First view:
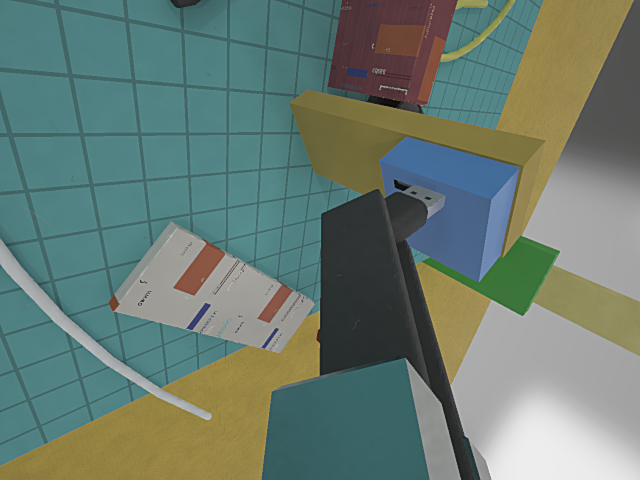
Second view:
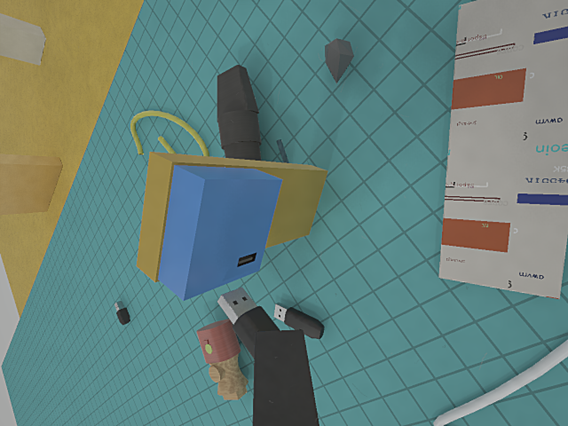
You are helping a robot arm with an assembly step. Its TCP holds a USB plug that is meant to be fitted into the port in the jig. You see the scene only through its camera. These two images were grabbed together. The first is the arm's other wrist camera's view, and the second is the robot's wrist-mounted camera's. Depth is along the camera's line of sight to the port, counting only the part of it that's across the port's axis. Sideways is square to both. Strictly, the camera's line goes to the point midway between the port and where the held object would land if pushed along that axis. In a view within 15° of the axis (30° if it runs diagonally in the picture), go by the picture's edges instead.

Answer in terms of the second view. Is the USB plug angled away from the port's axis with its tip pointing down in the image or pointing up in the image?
Up

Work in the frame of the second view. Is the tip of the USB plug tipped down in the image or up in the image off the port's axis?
Up

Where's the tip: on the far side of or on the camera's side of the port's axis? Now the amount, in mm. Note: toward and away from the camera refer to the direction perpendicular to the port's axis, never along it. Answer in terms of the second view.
Camera's side, 7.0 mm

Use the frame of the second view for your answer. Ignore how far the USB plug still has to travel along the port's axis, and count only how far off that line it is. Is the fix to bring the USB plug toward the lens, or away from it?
Away from the lens, 7.0 mm.

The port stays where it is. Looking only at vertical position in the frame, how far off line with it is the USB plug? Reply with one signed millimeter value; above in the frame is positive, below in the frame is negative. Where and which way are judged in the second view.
-16.3 mm

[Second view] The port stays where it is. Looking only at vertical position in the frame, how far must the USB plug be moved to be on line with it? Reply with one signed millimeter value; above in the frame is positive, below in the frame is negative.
+16.3 mm

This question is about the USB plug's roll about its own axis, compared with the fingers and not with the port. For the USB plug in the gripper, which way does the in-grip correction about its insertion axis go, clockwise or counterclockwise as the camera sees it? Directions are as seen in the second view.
counterclockwise

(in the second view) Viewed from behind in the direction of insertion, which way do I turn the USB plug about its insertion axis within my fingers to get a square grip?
Anticlockwise
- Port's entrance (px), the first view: (406, 188)
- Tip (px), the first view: (428, 195)
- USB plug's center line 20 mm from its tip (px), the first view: (394, 218)
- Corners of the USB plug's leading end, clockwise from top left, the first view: (414, 183), (446, 195), (443, 207), (413, 195)
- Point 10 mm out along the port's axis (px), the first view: (390, 203)
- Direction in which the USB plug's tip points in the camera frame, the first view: [0.72, -0.44, 0.54]
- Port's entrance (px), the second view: (247, 259)
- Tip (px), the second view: (229, 293)
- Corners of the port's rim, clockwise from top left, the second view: (239, 257), (256, 252), (254, 261), (236, 267)
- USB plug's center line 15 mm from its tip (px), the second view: (251, 322)
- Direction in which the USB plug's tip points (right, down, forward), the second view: [-0.64, -0.64, 0.42]
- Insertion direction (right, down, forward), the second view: [-0.78, -0.36, 0.51]
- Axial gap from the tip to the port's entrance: 6.9 mm
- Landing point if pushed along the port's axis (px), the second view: (219, 285)
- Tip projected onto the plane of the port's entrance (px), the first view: (440, 183)
